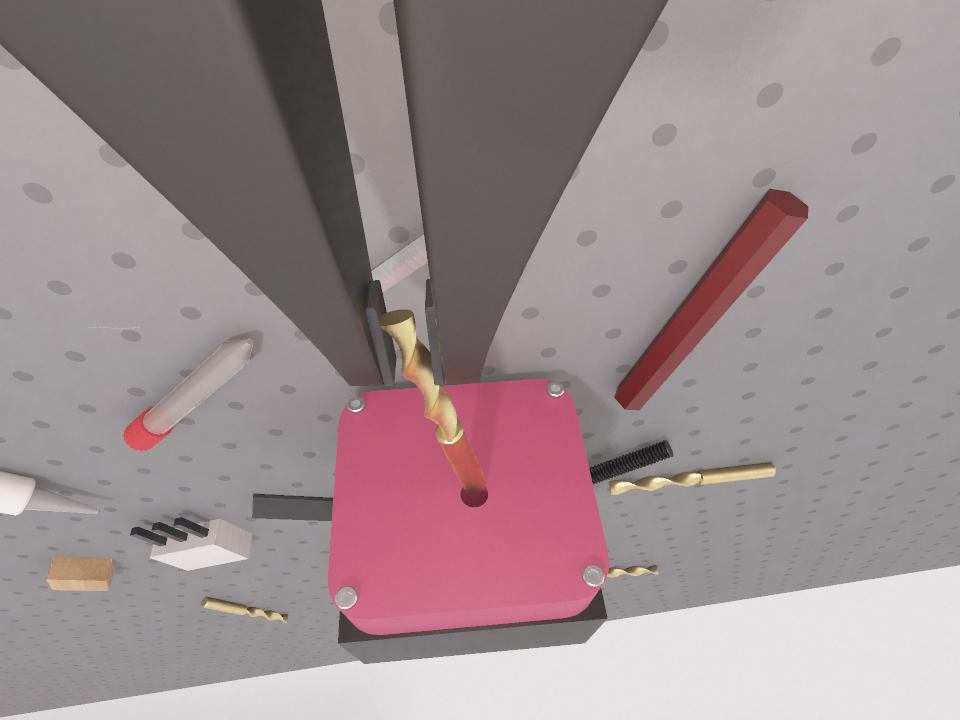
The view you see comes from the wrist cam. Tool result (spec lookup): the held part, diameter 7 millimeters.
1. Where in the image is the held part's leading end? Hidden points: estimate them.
[474, 483]
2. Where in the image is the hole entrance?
[474, 494]
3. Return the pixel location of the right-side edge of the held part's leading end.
[484, 482]
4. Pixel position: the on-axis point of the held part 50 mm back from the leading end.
[434, 400]
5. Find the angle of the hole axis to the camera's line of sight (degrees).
23 degrees
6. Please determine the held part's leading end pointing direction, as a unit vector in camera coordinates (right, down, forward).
[0.18, 0.53, 0.83]
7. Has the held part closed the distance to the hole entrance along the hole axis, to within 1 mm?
Yes
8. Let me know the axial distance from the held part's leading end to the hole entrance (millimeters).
0.6 mm
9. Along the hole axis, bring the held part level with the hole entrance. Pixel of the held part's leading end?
[474, 483]
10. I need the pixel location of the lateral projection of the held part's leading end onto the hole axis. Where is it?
[474, 493]
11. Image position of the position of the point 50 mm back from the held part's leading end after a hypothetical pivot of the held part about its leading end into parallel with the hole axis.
[472, 388]
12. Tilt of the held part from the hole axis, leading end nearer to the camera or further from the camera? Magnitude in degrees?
Further, 3 degrees
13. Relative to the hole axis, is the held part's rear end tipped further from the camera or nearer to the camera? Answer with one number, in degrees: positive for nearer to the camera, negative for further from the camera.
3
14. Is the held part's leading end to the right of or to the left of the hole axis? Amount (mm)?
Right, 0.2 mm
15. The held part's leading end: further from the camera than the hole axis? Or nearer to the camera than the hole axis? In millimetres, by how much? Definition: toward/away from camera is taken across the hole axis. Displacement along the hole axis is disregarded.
Further, 3.2 mm
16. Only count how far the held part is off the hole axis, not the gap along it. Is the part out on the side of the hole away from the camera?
Yes
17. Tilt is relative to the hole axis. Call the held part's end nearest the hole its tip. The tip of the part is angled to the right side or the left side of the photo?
It is angled to the right side.
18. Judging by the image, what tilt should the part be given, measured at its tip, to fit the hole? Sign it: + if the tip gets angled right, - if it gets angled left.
-10°
